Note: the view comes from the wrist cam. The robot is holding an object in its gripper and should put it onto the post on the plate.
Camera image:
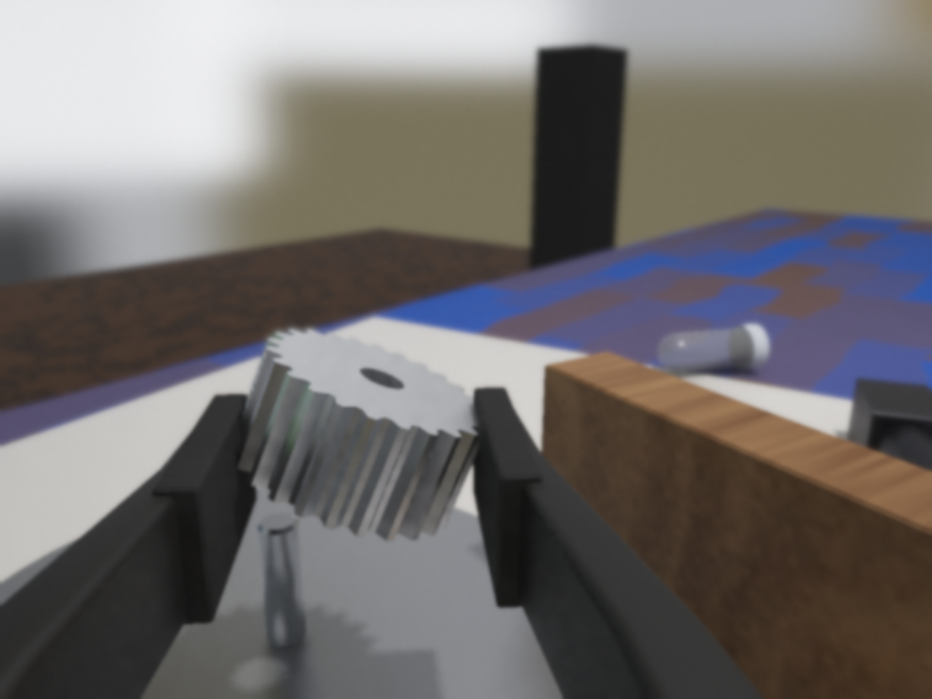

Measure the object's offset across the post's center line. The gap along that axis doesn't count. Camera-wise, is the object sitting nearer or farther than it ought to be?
nearer
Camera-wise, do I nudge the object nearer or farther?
farther
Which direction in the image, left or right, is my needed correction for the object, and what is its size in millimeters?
Left, 13.0 mm
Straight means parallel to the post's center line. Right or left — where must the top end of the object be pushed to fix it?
It must be pushed to the left.
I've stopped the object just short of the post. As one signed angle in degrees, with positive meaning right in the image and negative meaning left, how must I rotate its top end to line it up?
-22°
